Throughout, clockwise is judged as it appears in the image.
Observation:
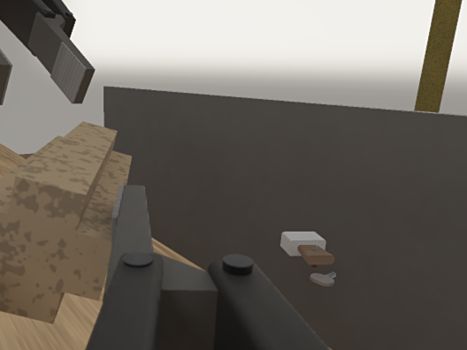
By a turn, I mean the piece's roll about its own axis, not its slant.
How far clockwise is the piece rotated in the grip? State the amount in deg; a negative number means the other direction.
15

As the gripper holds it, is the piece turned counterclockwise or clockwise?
clockwise
